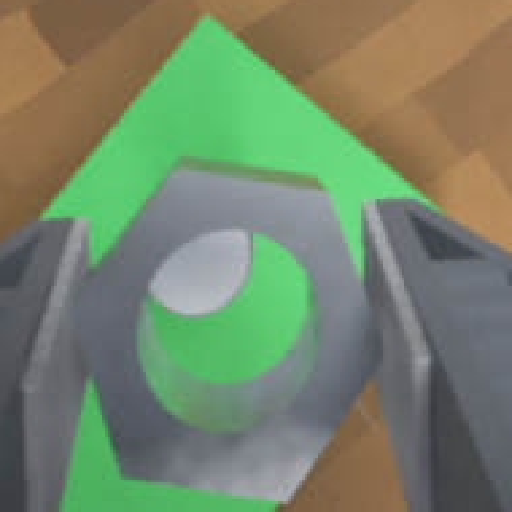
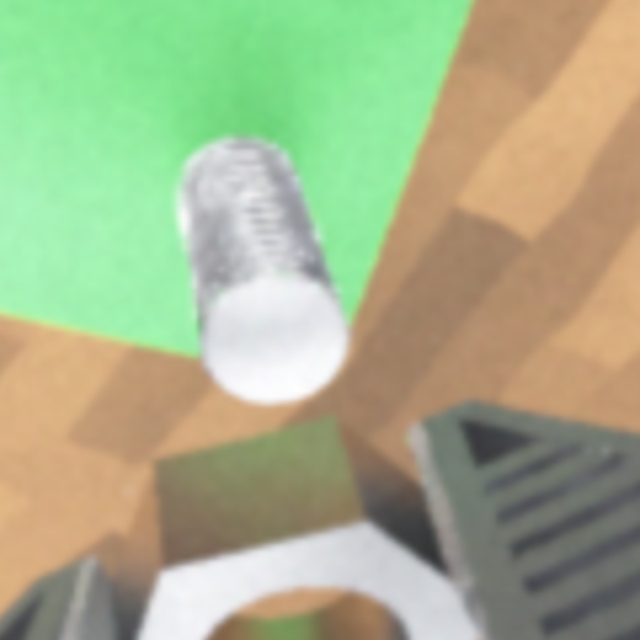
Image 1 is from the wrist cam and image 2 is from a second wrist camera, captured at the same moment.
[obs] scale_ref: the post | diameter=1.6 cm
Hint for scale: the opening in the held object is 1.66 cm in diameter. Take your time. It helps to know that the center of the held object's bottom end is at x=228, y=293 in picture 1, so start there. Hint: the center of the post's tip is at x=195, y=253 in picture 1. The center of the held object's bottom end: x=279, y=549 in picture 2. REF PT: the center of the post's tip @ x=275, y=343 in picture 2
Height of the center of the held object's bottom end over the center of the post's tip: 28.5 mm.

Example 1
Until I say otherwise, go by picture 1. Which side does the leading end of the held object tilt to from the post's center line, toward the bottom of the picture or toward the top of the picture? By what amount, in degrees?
0°
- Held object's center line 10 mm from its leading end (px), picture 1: x=228, y=318
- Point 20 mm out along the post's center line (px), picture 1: x=190, y=288
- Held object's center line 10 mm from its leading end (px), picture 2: x=296, y=630
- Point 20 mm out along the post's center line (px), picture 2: x=304, y=461
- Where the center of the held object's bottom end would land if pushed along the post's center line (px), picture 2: x=242, y=367
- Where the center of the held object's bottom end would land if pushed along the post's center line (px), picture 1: x=227, y=242
